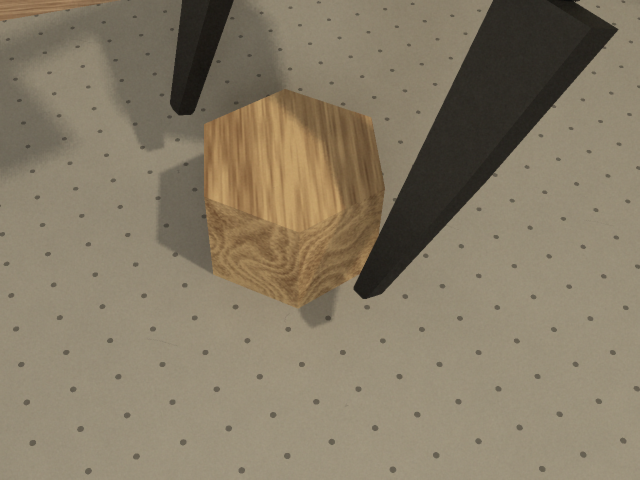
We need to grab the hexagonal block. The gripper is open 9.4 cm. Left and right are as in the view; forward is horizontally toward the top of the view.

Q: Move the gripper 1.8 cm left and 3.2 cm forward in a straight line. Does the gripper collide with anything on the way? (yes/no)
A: yes
